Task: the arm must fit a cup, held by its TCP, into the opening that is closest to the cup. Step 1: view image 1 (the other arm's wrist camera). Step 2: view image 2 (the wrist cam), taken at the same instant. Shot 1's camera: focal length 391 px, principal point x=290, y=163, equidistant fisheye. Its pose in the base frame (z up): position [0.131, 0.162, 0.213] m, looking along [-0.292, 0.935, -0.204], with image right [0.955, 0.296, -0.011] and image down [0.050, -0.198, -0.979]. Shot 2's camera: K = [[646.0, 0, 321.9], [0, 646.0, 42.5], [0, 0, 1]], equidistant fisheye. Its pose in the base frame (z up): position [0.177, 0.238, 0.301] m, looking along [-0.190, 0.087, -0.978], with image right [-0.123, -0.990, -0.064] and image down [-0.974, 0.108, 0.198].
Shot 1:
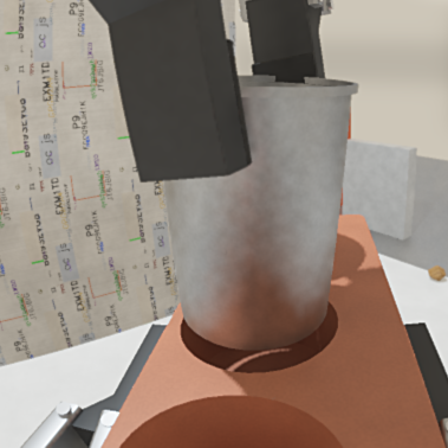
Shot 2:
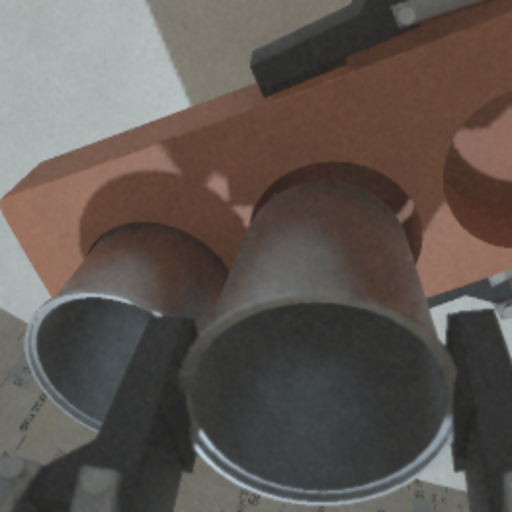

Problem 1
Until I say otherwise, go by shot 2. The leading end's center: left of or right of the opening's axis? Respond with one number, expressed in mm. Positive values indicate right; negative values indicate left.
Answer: -2
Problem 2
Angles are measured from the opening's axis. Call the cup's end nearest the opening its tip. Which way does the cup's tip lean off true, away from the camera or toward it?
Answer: Away
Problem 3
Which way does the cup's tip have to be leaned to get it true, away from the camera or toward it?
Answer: Toward
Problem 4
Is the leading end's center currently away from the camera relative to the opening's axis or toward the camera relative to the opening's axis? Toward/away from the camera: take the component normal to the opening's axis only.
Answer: Away
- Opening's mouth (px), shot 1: x=258, y=320
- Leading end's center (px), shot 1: x=254, y=301
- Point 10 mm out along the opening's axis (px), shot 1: x=255, y=293
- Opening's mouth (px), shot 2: x=335, y=240
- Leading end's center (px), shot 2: x=325, y=257
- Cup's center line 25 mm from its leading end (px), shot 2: x=323, y=303
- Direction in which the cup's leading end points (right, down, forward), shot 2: [0.02, -0.14, 0.99]
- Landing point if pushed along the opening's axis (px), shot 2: x=326, y=247
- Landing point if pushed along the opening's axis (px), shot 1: x=255, y=315
